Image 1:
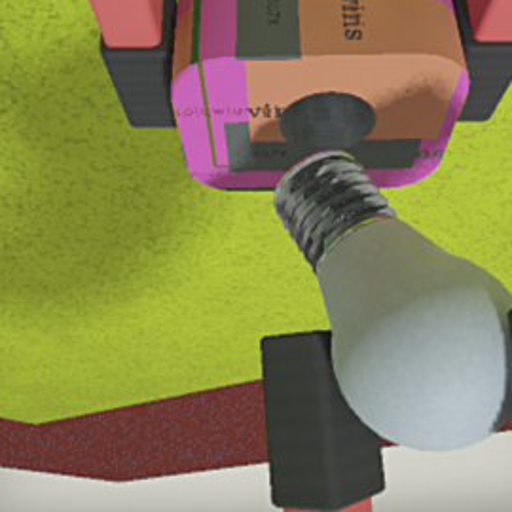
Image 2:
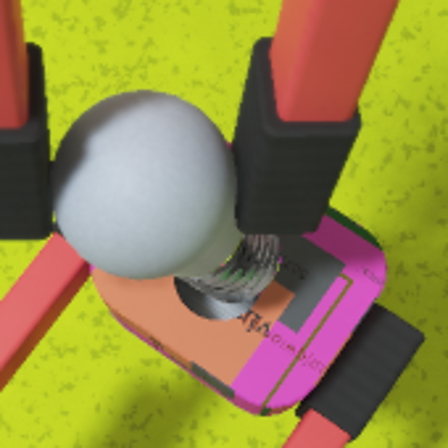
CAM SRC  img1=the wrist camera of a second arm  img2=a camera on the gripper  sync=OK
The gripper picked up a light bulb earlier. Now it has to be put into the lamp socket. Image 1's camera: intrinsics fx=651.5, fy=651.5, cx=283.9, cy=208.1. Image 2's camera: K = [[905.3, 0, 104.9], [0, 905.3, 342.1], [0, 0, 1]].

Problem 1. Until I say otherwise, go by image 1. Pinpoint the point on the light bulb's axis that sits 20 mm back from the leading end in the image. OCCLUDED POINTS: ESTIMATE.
[389, 291]
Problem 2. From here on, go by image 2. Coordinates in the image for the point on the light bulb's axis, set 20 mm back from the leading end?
[176, 212]
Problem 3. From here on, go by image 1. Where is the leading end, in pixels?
[314, 184]
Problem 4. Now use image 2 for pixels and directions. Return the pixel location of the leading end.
[239, 260]
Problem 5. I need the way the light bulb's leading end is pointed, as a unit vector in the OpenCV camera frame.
[0.53, 0.24, 0.81]
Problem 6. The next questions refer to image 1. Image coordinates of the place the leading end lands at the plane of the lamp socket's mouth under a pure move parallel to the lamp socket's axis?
[311, 131]
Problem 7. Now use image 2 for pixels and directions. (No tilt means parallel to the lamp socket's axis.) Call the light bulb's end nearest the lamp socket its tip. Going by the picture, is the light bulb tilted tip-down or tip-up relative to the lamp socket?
tip-down
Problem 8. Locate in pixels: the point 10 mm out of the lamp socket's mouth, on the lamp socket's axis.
[219, 261]
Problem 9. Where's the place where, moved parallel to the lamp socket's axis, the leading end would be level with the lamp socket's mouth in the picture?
[237, 274]
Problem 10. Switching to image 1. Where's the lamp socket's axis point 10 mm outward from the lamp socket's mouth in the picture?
[331, 180]
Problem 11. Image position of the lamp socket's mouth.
[327, 123]
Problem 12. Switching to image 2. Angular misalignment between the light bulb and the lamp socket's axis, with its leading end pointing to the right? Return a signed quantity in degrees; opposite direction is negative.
25
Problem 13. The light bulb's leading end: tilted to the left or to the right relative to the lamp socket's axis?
right
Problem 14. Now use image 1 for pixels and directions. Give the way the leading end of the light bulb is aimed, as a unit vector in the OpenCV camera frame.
[-0.44, -0.69, 0.57]
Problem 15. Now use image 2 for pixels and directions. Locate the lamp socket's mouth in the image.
[219, 275]
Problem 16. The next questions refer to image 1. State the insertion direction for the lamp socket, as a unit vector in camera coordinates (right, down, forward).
[-0.03, -0.87, 0.50]
